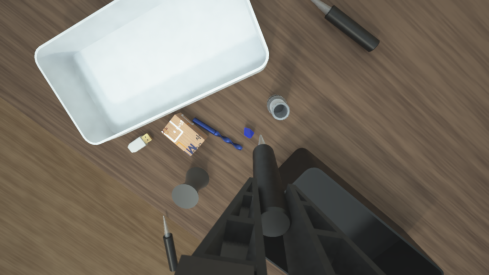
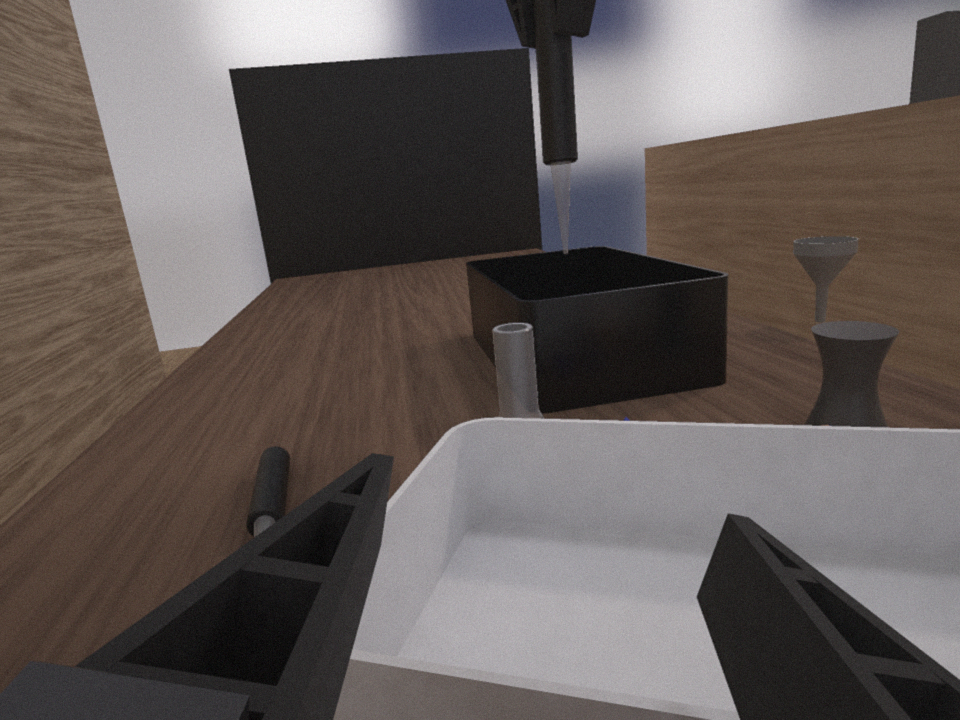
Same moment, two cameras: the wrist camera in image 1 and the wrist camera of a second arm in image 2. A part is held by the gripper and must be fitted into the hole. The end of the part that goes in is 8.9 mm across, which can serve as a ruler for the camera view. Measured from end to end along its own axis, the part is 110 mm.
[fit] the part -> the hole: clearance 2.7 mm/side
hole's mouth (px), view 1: (280, 111)
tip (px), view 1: (260, 135)
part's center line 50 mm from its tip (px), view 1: (264, 159)
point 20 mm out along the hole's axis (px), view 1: (282, 114)
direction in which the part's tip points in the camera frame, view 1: [0.03, -0.34, 0.94]
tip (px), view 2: (565, 253)
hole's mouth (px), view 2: (512, 327)
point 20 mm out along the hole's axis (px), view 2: (508, 285)
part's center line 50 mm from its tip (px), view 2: (559, 138)
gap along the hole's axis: 32.1 mm
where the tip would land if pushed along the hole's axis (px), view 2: (569, 322)
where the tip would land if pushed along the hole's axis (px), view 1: (260, 127)
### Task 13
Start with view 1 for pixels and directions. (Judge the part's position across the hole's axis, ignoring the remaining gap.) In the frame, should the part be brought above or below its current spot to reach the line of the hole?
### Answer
Above
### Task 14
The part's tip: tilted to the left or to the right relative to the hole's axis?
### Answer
left
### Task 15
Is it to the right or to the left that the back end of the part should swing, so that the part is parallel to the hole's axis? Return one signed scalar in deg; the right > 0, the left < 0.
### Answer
-3
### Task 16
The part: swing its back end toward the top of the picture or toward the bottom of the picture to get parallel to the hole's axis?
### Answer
up
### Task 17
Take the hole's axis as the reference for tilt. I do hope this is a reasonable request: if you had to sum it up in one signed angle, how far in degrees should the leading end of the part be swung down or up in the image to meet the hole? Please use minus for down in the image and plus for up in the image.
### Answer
-4°
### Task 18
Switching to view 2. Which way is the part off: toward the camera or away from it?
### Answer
Away from the camera, 2.6 mm.
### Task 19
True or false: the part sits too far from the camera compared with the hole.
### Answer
True
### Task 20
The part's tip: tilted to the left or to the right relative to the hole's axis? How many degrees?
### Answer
0°
